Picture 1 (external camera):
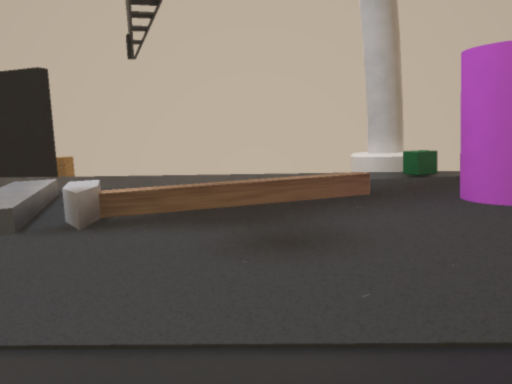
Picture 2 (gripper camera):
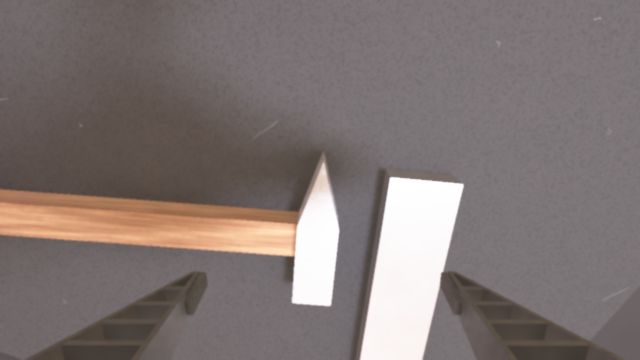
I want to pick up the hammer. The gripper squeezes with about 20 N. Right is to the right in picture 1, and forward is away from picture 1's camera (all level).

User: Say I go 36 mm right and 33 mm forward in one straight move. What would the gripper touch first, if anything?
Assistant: Nothing
